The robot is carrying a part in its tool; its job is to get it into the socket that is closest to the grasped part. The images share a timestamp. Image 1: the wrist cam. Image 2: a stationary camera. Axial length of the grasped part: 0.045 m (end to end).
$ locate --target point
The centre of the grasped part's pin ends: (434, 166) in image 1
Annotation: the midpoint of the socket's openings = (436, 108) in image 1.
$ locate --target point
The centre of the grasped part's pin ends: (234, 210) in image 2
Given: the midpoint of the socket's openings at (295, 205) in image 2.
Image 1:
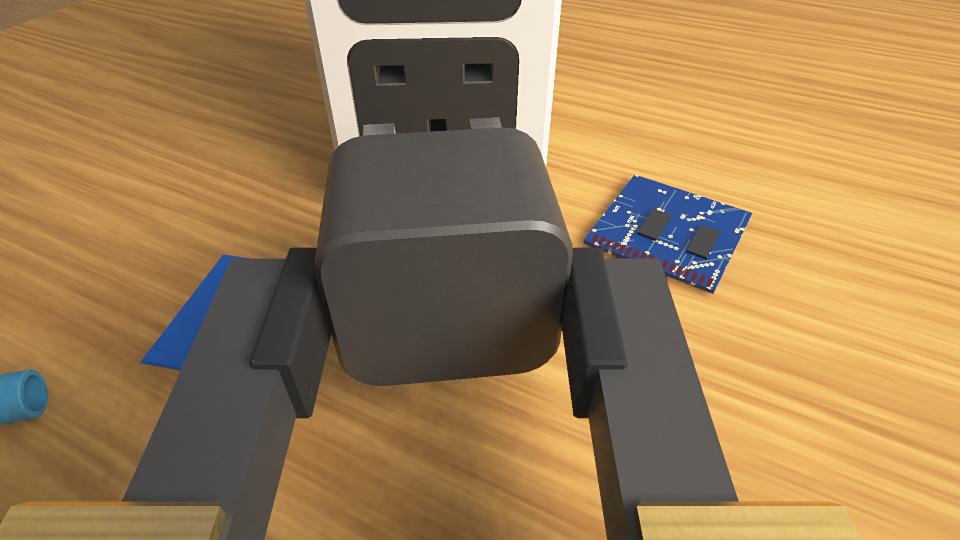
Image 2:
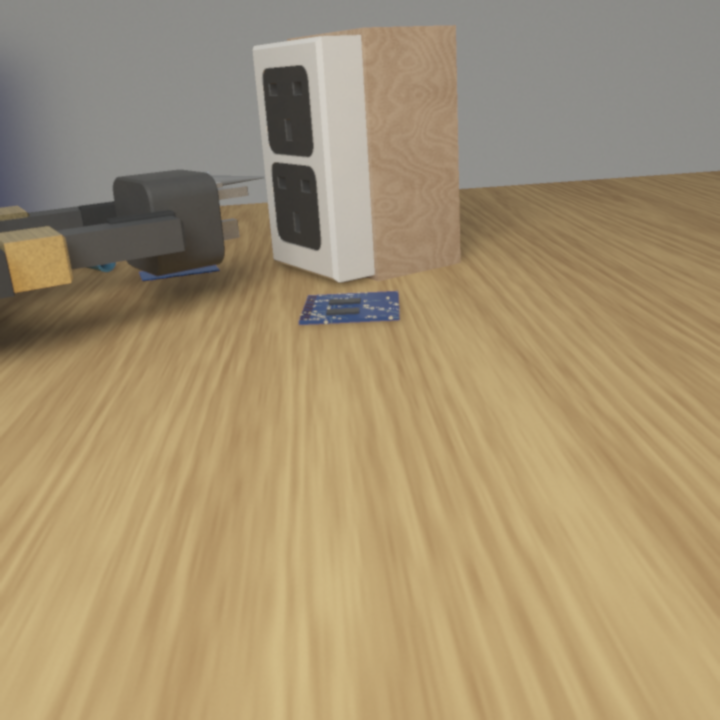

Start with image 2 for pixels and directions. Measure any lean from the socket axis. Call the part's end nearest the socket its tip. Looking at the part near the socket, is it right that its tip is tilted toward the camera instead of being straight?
No
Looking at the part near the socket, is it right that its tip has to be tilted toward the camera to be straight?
Yes
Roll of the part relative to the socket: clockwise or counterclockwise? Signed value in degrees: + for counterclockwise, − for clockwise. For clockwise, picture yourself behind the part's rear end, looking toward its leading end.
0
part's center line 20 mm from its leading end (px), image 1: (440, 222)
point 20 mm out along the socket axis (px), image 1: (435, 150)
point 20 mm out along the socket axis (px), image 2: (255, 212)
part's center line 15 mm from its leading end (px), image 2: (203, 215)
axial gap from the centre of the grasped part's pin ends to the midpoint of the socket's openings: 30 mm
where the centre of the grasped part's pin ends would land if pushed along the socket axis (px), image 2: (294, 201)
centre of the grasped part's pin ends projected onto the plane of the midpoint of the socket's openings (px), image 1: (435, 102)
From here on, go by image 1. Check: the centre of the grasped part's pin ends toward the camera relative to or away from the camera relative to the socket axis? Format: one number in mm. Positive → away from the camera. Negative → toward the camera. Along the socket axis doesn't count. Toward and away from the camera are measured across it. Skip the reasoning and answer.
-2
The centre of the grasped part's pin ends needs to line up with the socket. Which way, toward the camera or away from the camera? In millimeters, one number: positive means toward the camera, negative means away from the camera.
-2
